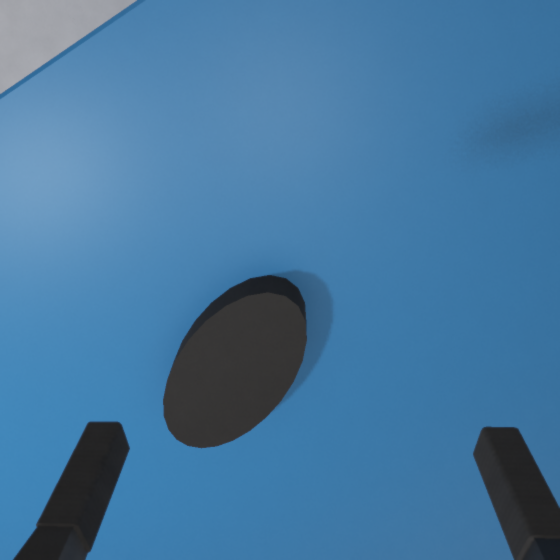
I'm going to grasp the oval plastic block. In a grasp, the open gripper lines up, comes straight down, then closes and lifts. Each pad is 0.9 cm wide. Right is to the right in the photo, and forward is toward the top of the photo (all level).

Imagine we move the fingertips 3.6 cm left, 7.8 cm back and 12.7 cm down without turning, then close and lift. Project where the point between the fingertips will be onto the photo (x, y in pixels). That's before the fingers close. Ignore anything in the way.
(236, 341)

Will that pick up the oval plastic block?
Yes
